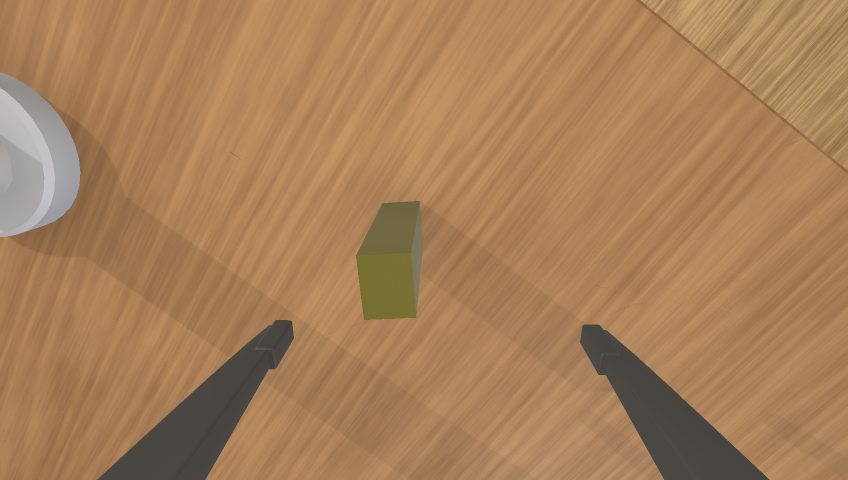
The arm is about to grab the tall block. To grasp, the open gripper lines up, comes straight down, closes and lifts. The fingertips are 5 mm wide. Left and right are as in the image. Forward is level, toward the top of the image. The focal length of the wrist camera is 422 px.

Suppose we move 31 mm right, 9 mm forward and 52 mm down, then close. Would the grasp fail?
Yes.

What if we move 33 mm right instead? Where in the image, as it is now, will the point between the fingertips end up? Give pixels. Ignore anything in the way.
(527, 333)

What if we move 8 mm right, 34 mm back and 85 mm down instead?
(449, 305)

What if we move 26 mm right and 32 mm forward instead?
(515, 249)

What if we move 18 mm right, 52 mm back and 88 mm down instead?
(465, 330)
